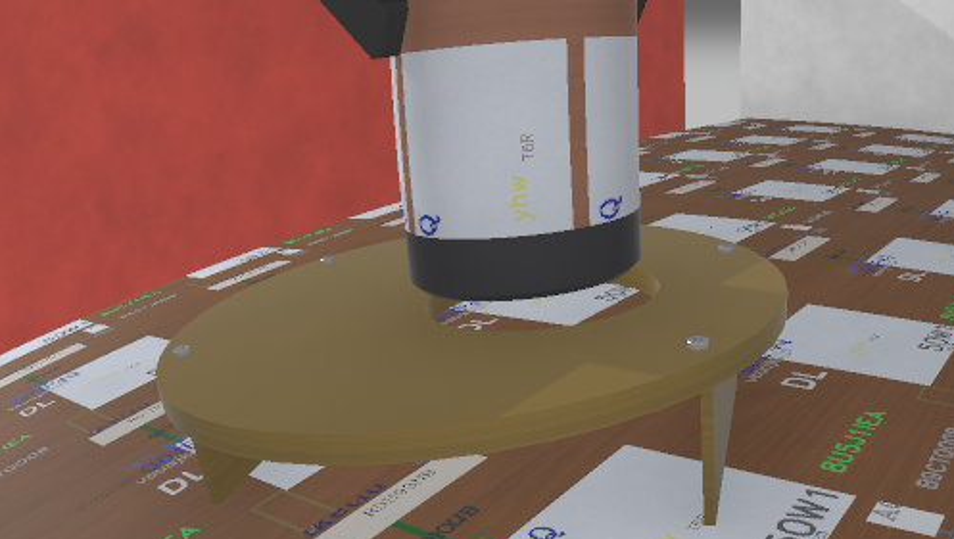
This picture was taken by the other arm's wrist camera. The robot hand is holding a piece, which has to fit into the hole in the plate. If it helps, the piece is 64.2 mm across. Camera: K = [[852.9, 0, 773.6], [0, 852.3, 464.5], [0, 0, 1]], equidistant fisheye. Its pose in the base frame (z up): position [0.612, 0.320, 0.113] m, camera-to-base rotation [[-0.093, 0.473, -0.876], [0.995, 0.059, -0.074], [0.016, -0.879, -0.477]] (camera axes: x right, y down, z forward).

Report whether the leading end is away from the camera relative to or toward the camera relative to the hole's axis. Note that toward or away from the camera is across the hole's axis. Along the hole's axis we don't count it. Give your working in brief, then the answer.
Leading end at (525, 268), hole at (542, 291)
Gap along the axis ≈ 9.4 mm
Pushed straight in, it lands at (528, 300)
Its miss has a component of 7.8 px toward the camera
Scale that way ≈ 0.99 px/mm
Offset = 7.8 / 0.99 = 7.9 mm
Answer: Toward

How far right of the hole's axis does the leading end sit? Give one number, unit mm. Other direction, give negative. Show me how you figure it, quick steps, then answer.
Leading end at (525, 268), hole at (542, 291)
Gap along the axis ≈ 9.4 mm
Pushed straight in, it lands at (528, 300)
Its miss has a component of 14.1 px left
Scale that way ≈ 3.5 px/mm
Offset = 14.1 / 3.5 = 4.0 mm
Answer: -4.0

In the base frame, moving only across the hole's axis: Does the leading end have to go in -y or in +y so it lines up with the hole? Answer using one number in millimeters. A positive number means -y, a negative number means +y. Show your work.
Move right ≈ 4.0 mm, along [-0.37, 0.93, 0.00]
Move away from the camera ≈ 7.9 mm, along [-0.93, -0.37, 0.00]
y: 4.0 × 0.93 + 7.9 × -0.37 = 0.8 mm
Answer: -0.8

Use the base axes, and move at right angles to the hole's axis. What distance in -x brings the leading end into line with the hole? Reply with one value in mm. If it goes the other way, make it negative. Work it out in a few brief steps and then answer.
Move right ≈ 4.0 mm, along [-0.37, 0.93, 0.00]
Move away from the camera ≈ 7.9 mm, along [-0.93, -0.37, 0.00]
x: 4.0 × -0.37 + 7.9 × -0.93 = -8.8 mm
Answer: 8.8

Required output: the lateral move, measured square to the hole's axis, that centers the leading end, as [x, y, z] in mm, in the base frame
[-8.8, 0.8, 0.0]

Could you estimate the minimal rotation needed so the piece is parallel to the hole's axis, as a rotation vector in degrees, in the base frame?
[0, 0, 0]

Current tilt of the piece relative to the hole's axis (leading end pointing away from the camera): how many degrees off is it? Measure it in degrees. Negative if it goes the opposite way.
0

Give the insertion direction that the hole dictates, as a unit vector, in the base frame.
[0.00, 0.00, -1.00]
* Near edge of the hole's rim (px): (546, 328)
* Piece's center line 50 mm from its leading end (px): (515, 87)
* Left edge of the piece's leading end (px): (419, 280)
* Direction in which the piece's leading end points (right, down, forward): [-0.02, 0.88, 0.48]
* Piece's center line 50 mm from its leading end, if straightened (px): (514, 87)
